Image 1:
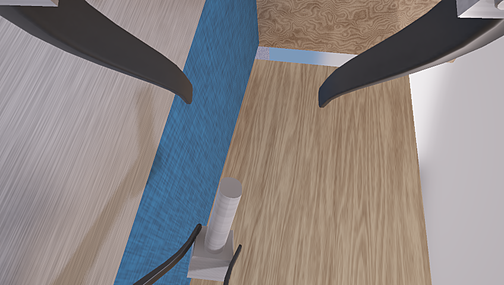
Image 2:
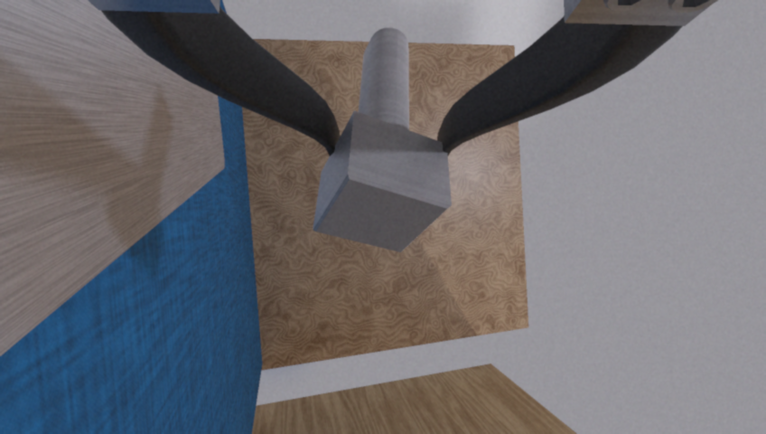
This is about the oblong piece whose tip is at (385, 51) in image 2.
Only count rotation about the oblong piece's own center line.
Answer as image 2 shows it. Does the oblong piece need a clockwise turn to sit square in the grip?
No
